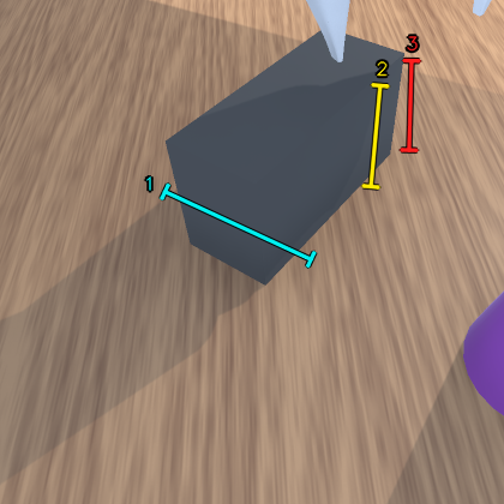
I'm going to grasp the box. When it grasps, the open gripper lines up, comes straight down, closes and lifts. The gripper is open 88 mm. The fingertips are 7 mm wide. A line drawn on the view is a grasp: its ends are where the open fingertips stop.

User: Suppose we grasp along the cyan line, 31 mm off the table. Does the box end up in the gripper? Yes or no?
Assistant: Yes
